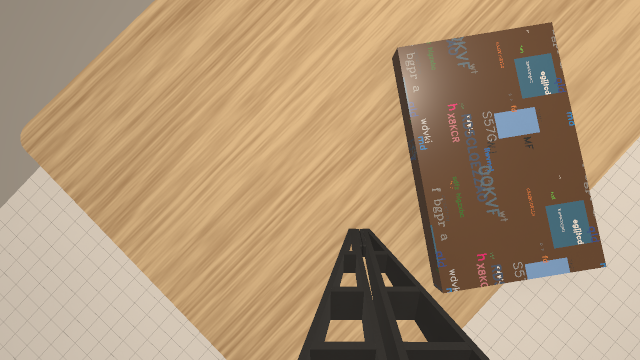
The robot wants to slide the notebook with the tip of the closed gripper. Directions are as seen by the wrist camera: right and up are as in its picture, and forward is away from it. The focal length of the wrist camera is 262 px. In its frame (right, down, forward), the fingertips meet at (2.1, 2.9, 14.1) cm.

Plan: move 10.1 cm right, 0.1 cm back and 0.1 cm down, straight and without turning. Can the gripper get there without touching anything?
No

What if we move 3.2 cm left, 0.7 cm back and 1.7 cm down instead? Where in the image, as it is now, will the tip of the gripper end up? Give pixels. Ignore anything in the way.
(298, 270)

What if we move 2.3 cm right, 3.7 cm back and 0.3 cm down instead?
(429, 260)

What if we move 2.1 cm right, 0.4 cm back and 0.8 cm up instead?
(399, 219)
